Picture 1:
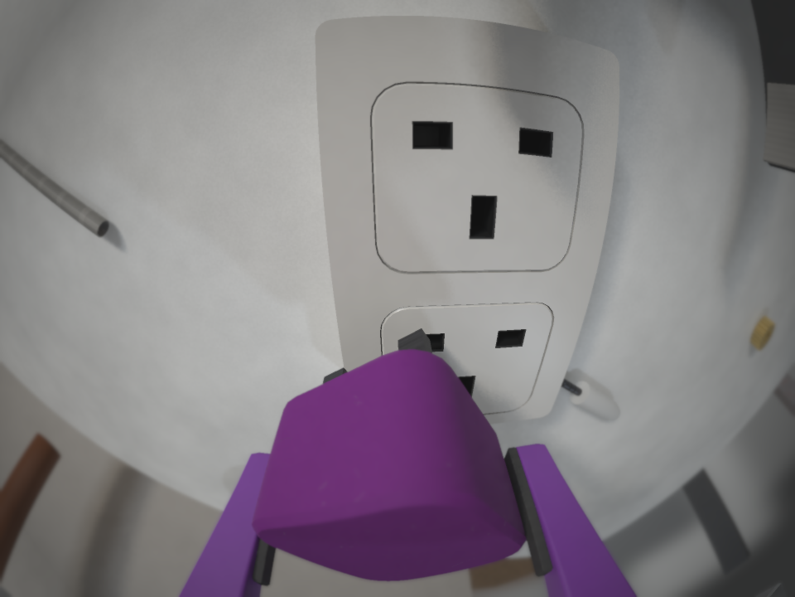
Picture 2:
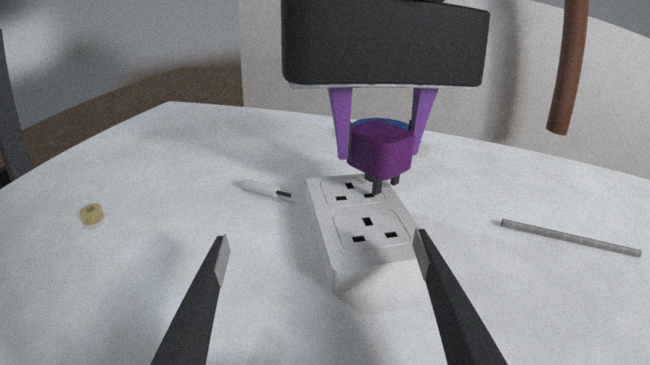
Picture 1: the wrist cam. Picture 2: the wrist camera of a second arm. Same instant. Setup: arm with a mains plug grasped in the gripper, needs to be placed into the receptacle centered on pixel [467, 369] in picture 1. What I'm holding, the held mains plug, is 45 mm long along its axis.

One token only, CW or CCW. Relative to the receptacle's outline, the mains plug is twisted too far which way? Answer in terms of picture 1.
CCW

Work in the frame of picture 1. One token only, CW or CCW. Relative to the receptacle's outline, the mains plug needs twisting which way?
CW

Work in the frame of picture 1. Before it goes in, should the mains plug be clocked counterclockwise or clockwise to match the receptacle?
clockwise

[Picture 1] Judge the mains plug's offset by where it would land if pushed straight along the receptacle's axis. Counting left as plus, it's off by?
19.5 mm
